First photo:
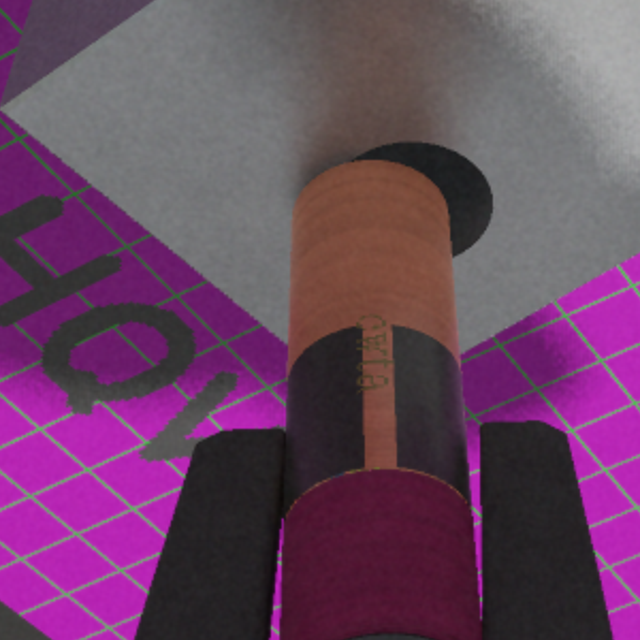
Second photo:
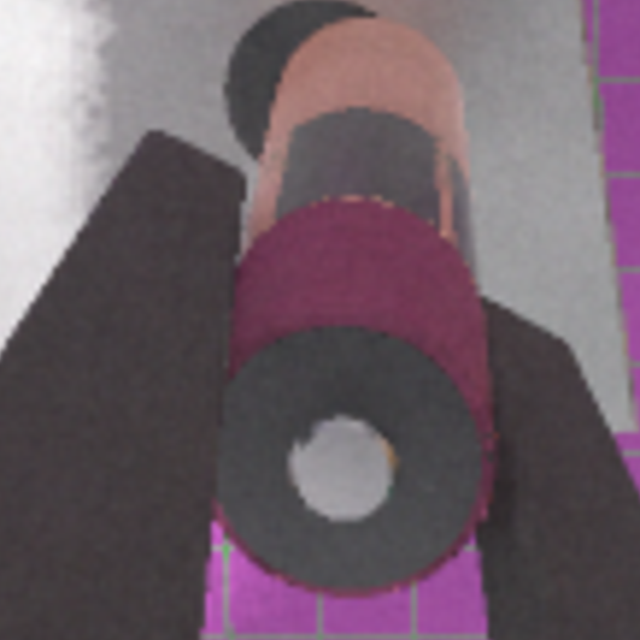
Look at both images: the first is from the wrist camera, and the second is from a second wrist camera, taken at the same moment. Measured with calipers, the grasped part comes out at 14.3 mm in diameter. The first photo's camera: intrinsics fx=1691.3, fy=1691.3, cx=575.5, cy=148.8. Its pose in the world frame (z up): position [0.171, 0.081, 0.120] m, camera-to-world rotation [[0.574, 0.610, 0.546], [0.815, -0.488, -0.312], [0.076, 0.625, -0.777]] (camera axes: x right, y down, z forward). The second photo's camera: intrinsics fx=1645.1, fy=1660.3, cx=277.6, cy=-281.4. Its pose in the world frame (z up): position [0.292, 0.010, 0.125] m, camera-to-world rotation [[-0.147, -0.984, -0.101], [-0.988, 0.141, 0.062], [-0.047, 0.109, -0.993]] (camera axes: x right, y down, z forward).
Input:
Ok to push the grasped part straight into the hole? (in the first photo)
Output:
Not yet. Swing the grasped part's back end 2° left, pivoting on its tip. Shift the grasped part 3.7 mm right and 1.1 mm towards the camera. Then push it straight in.
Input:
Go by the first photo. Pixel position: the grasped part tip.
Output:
(370, 217)
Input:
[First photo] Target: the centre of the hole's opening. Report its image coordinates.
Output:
(410, 206)
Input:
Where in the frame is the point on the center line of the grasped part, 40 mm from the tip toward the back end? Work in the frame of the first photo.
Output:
(380, 573)
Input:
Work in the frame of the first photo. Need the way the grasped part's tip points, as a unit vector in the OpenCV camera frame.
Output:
[-0.11, -0.62, 0.78]
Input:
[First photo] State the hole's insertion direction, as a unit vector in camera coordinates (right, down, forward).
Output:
[-0.08, -0.62, 0.78]
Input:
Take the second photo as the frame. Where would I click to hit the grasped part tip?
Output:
(369, 107)
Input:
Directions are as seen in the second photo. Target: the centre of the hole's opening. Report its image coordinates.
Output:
(321, 93)
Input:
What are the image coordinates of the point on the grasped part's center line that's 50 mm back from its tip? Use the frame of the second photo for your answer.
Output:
(343, 458)
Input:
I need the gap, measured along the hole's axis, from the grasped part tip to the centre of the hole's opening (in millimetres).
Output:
0.4 mm
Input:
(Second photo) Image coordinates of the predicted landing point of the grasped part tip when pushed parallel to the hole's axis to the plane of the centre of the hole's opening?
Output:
(369, 105)
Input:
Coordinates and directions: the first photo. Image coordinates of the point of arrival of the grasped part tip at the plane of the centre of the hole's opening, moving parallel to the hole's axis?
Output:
(370, 215)
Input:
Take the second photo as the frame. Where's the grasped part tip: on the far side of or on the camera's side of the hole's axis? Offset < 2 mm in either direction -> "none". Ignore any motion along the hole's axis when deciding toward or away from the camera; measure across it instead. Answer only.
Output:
none
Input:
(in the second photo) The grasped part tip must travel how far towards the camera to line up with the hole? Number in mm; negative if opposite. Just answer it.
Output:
0.9
